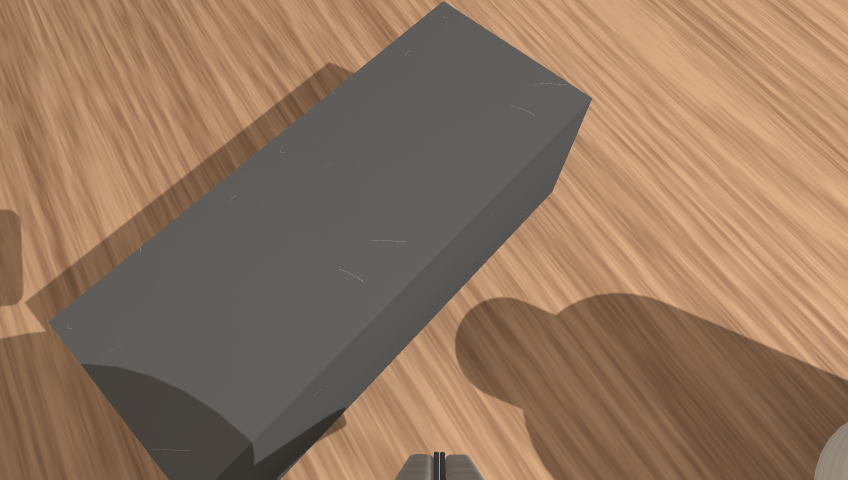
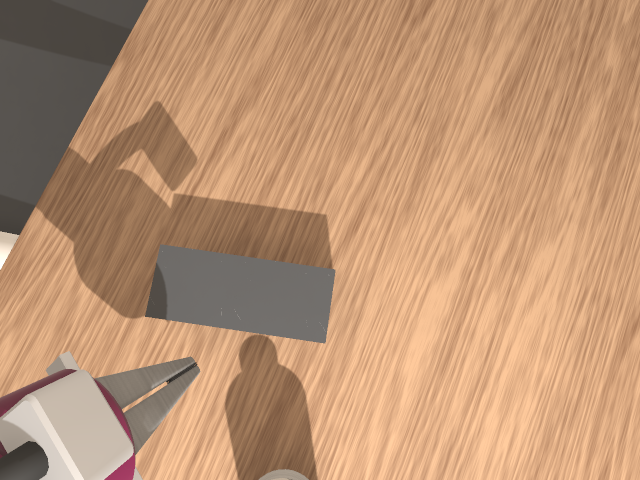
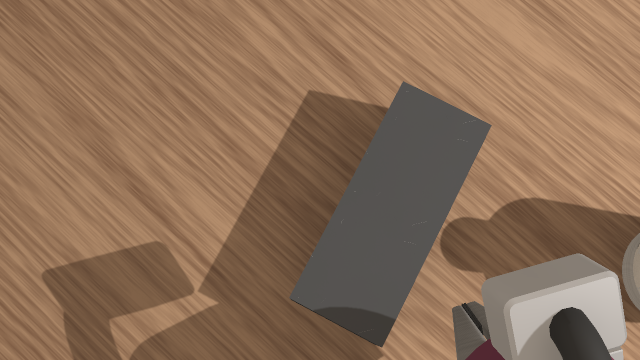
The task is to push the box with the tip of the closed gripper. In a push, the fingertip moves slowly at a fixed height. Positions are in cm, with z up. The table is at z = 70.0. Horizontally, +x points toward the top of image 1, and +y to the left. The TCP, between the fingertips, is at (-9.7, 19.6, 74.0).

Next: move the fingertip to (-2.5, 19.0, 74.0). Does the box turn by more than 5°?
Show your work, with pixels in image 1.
The push goes from (439, 465) to (455, 183).
In image 1, it goes mostly up.
The center of mass is at (358, 242). Projected to the push's height, it's at (350, 221).
The push's line passes right of the center of mass.
Pushing up, right of the center of mass, turns it counterclockwise.
Answer: Yes

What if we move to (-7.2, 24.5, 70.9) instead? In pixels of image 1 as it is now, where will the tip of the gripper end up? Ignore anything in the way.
(275, 371)

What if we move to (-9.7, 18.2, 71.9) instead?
(493, 464)

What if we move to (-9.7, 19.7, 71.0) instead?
(434, 463)

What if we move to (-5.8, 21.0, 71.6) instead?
(390, 320)

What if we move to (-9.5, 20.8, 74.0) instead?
(383, 454)
